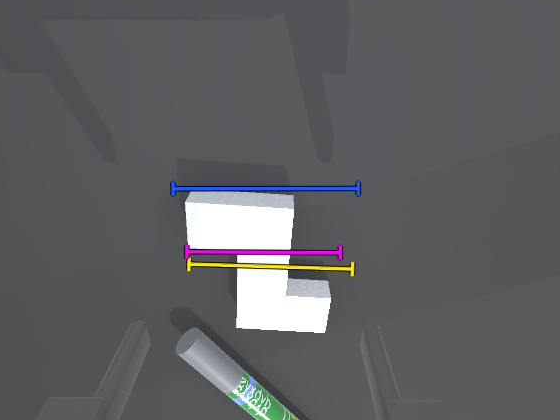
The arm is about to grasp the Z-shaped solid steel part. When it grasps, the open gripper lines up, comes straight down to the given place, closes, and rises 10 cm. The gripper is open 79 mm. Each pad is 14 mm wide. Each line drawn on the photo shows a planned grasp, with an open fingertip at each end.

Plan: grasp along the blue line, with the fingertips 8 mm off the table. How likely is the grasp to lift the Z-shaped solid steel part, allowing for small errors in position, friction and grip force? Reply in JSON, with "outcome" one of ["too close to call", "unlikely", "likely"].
{"outcome": "unlikely"}
